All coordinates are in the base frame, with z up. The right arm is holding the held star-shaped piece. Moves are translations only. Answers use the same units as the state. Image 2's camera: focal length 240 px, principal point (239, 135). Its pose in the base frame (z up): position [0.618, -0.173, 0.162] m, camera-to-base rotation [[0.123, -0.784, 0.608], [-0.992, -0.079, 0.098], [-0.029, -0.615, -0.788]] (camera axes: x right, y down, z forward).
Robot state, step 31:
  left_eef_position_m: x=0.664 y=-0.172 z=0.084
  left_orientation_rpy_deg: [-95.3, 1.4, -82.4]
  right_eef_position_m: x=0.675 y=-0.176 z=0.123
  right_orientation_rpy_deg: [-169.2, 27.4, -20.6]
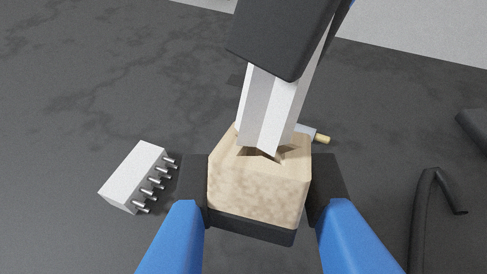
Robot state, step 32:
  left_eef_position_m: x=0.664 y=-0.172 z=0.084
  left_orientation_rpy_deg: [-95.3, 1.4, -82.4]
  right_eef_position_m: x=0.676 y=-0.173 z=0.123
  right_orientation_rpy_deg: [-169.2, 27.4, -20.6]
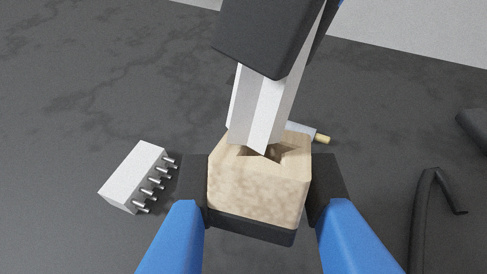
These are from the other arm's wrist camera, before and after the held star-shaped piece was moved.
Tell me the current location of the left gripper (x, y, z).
x=0.664 y=-0.172 z=0.084
